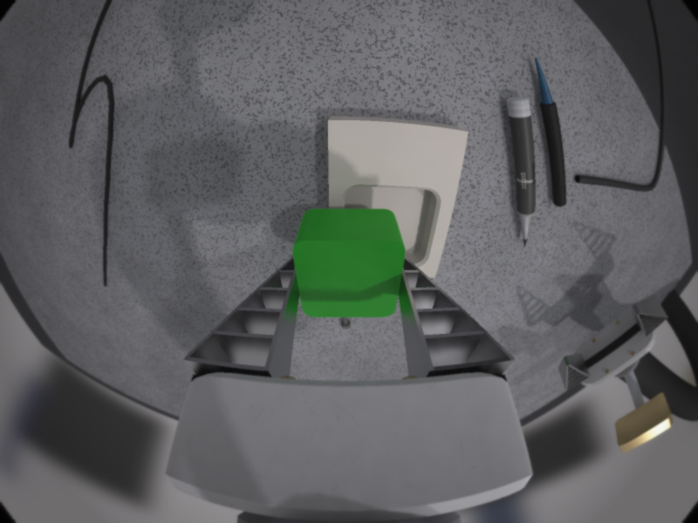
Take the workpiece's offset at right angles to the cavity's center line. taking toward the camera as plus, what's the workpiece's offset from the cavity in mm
-1.8 mm
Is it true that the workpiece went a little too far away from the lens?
Yes
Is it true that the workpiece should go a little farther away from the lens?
No
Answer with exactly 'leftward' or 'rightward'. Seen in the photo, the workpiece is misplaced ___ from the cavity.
leftward
